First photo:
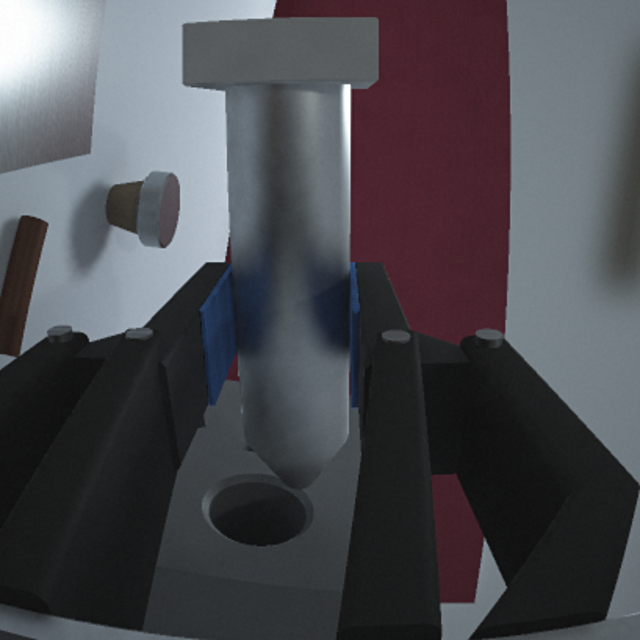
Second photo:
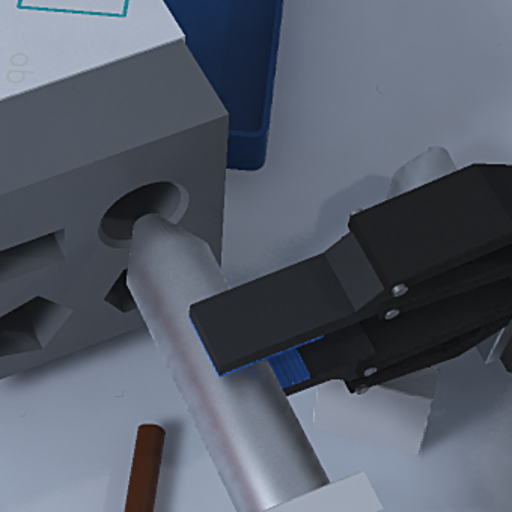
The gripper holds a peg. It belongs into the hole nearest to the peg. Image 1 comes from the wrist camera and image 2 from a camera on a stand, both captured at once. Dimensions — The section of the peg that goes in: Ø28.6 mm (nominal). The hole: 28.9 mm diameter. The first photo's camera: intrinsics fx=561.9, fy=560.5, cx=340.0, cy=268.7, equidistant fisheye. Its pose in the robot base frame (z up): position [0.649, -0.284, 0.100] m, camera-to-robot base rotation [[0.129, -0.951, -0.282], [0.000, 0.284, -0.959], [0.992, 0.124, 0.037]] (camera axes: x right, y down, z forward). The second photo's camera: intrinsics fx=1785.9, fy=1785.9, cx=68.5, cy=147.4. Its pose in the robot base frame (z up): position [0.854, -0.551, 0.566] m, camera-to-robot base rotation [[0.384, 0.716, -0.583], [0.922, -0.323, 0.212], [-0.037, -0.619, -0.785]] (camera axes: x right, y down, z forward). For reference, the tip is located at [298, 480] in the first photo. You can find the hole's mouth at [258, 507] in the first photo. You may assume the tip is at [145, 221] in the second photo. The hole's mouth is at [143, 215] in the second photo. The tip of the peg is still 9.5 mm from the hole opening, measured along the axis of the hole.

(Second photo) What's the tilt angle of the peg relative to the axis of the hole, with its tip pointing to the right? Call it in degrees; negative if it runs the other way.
+2
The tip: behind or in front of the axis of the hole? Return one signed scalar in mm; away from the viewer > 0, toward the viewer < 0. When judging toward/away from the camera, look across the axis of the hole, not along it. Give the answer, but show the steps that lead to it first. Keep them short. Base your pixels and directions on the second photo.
The second photo: tip at [145, 221], hole at [143, 215]
The first photo: tip at [298, 480], hole at [258, 507]
Let g be the gap along the axis, d the offset away from the second photo's camera, and s the offset to the right in the second photo
s ≈ -0.3 mm
In the second photo it looks 1.9 mm out along the axis: 0.84 g + 0.54 d = 1.9
In the first photo it looks 11.1 mm across the axis (right is positive): -0.98 d + 0.21 s = 11.1
Solving: g = 9.6 mm, d = -11.4 mm
=> -11.4
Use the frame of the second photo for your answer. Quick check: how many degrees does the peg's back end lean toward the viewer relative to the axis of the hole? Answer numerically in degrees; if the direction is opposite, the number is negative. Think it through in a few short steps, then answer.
Tip at [145, 221]
50 mm back along its center line: [211, 352]
If it were straight, that would be at [212, 342]
The difference has a component of 9.5 px away from the viewer
At about 1.54 px/mm, that's 9.5 / 1.54 = 6.2 mm
Its back end leans asin(6.2 / 50) = 7° that way, so its tip points toward the viewer
=> -7
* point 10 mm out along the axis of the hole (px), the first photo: [259, 481]
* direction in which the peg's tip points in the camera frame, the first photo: [0.00, 0.96, 0.28]
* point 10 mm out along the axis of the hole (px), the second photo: [156, 238]
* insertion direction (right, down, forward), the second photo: [-0.38, -0.72, 0.58]
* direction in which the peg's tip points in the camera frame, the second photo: [-0.38, -0.79, 0.48]
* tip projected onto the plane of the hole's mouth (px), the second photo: [133, 199]
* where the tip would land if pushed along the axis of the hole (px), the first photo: [295, 504]
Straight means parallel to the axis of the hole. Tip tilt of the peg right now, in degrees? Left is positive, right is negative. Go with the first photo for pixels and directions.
-7°
